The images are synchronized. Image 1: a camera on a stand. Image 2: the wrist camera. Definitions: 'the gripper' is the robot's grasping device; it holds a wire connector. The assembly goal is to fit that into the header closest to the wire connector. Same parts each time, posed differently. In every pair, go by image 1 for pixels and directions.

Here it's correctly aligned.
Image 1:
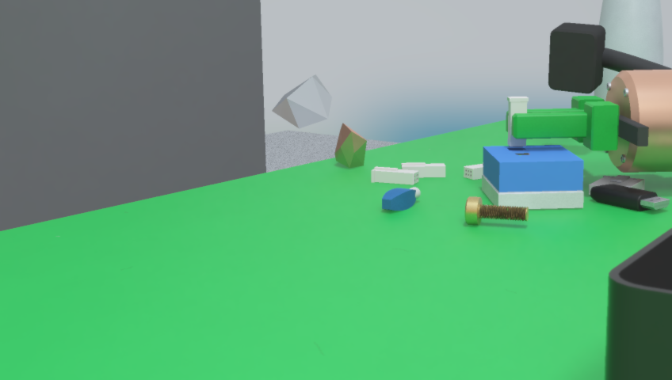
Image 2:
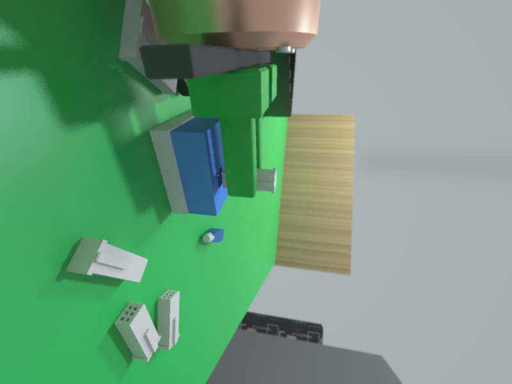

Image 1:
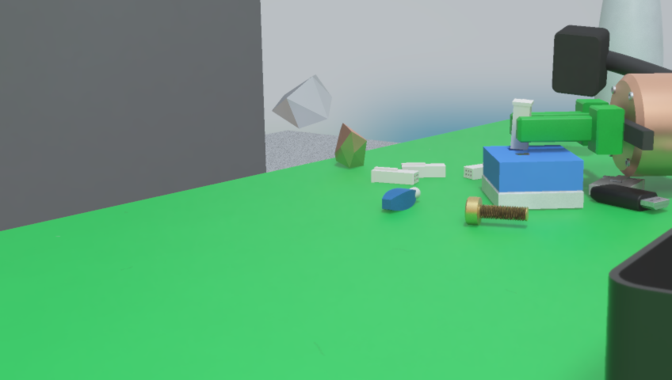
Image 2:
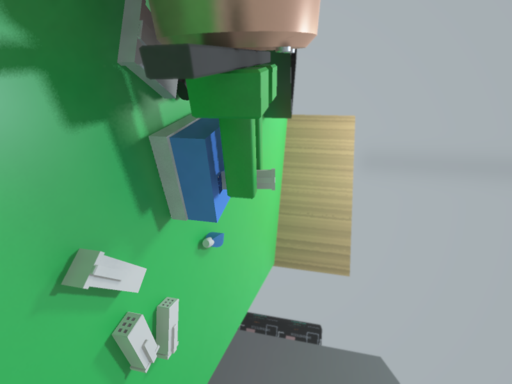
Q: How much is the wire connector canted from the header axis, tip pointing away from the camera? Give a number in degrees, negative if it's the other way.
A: 6.5
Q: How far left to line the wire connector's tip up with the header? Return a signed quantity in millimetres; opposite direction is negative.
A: 1.6
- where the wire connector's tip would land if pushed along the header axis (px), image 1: (519, 149)
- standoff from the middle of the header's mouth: 0.8 mm

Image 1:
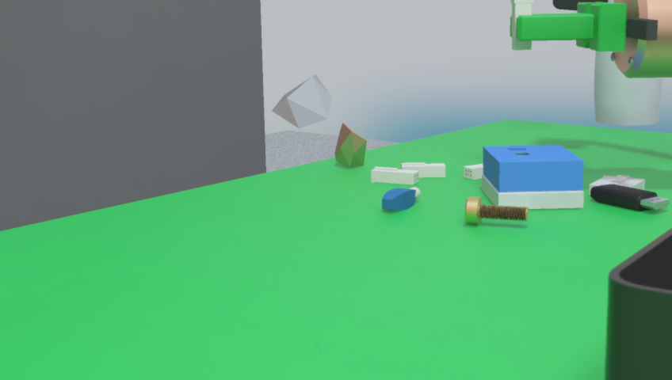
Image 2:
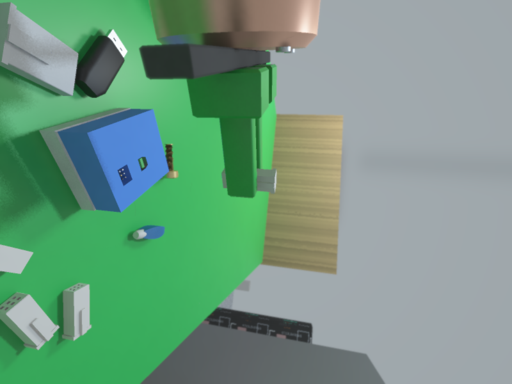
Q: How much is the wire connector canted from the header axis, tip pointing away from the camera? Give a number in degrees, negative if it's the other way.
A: 0.6
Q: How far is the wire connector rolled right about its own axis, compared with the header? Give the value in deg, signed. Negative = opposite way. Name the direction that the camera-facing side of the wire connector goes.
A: 3.5
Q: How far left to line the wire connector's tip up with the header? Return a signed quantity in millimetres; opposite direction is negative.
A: 1.6
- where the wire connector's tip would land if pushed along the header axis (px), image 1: (519, 150)
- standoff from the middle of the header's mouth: 60.0 mm
